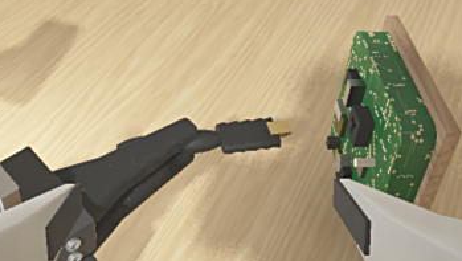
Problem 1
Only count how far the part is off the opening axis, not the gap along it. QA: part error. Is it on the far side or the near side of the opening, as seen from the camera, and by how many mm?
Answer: Near side, 6 mm

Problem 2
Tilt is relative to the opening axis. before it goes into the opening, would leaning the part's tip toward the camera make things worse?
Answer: no

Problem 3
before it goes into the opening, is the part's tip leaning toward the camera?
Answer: no

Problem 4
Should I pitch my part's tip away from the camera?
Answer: No.

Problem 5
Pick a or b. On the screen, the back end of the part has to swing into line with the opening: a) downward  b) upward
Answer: b

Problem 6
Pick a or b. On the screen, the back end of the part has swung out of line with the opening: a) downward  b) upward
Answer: a

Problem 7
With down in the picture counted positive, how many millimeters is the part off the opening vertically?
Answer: 2 mm

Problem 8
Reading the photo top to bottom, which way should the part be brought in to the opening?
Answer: Toward the top
